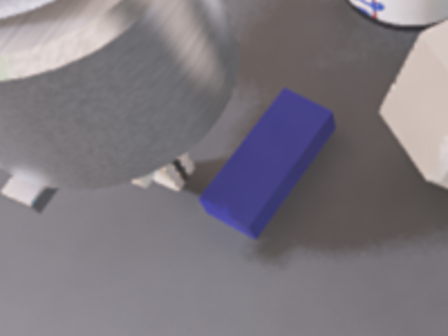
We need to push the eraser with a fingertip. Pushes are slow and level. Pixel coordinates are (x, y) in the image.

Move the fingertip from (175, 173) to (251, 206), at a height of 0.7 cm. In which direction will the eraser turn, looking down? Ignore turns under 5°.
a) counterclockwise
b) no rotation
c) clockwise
a
